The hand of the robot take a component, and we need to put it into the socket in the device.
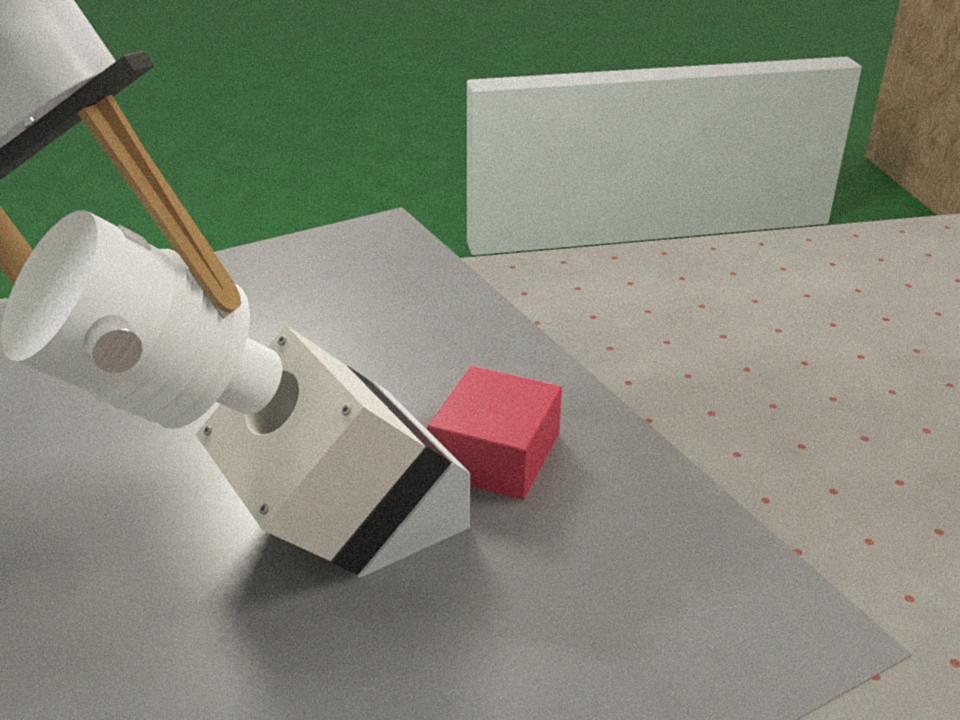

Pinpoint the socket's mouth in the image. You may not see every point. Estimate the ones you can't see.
(271, 402)
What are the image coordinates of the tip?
(259, 382)
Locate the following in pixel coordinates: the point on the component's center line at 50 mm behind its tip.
(149, 331)
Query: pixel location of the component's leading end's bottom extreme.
(244, 412)
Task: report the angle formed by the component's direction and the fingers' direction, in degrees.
37°
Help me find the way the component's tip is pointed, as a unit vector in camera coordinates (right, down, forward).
[0.63, 0.38, 0.68]
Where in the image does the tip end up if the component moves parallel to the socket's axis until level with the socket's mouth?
(280, 395)
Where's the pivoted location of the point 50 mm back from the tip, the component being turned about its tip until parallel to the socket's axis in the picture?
(161, 323)
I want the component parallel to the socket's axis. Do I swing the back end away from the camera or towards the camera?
towards
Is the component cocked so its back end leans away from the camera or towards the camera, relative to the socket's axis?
away
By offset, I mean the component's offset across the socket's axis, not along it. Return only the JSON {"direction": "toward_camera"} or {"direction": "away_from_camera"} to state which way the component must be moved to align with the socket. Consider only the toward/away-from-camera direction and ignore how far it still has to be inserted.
{"direction": "away_from_camera"}
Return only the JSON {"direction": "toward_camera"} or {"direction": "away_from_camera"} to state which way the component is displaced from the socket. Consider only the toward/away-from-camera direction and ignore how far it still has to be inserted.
{"direction": "toward_camera"}
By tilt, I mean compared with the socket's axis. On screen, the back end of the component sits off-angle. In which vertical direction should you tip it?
Up
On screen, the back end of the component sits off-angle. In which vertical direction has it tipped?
Down
